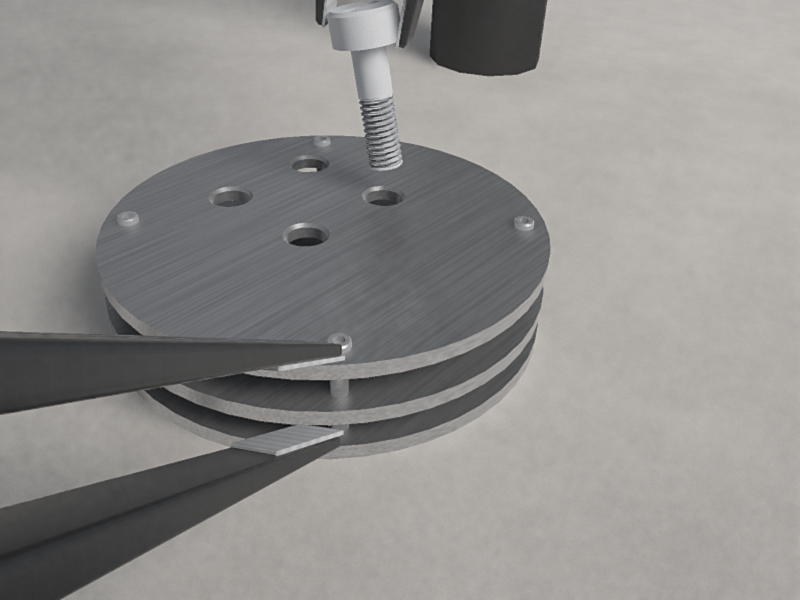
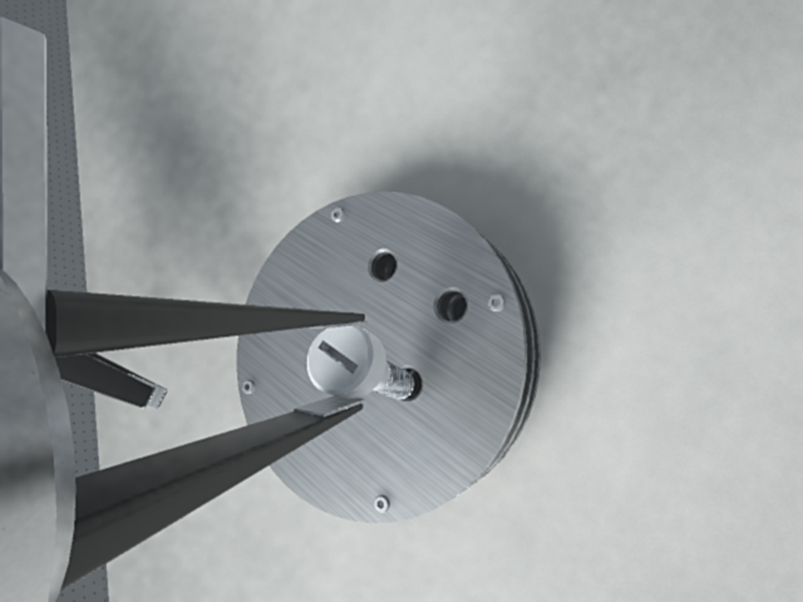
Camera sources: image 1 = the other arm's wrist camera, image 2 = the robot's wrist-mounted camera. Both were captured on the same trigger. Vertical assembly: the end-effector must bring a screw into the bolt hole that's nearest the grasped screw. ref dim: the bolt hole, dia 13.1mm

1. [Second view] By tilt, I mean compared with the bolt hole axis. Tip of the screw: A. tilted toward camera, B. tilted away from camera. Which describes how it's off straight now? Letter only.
B
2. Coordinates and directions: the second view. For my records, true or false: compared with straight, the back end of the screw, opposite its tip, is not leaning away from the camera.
True
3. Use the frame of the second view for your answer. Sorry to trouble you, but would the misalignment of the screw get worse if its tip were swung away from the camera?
Yes
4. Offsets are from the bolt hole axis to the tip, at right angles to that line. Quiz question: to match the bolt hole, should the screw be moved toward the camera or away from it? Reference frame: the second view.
Away from it
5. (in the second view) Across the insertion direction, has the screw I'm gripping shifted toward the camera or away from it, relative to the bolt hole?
It has shifted toward the camera.
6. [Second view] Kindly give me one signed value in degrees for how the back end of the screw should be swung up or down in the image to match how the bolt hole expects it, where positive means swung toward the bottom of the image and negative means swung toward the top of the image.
+10°
